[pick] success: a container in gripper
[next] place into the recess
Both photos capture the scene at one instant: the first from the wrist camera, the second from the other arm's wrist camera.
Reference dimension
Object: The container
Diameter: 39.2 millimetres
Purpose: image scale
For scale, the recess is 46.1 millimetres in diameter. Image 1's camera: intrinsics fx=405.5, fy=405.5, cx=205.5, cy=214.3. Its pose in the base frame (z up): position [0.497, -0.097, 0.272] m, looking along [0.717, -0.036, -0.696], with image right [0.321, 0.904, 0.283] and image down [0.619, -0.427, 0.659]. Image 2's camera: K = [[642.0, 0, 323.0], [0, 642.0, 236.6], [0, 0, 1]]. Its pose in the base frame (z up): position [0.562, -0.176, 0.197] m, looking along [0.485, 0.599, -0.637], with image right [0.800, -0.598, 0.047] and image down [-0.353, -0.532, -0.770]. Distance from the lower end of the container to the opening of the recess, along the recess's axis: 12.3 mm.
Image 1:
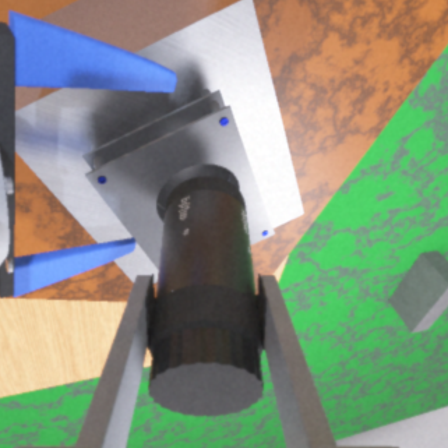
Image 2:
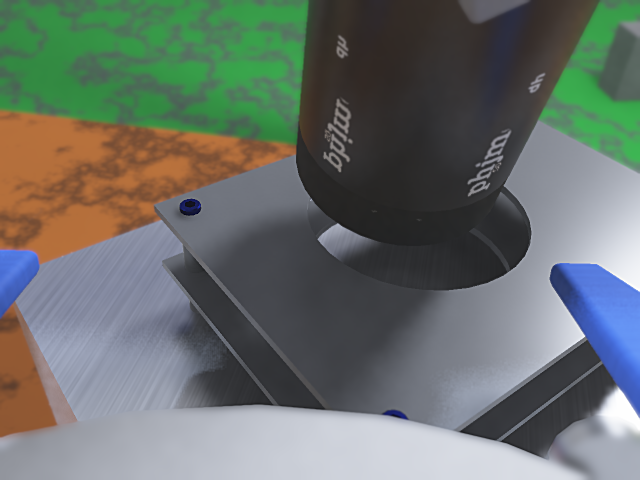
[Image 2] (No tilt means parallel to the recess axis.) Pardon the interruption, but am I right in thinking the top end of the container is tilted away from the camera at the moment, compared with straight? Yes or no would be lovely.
No
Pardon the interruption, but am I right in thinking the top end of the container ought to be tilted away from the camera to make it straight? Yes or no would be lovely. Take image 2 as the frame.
Yes
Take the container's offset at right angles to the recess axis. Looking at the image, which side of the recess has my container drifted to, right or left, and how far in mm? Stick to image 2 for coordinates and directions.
Left, 5.6 mm
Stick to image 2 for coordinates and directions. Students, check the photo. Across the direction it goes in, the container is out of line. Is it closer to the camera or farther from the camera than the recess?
Closer
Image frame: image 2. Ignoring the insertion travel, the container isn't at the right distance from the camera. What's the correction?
Move it farther from the camera.
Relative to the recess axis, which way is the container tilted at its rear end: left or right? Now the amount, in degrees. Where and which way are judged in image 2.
6° right
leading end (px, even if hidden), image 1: [205, 206]
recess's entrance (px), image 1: [199, 200]
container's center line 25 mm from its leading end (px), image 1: [205, 241]
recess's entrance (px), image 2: [418, 212]
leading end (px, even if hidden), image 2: [396, 166]
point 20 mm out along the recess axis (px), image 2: [433, 127]
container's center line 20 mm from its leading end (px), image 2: [419, 88]
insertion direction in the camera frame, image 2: [-0.05, 0.77, 0.64]
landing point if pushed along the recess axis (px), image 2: [389, 216]
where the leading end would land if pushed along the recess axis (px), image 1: [199, 190]
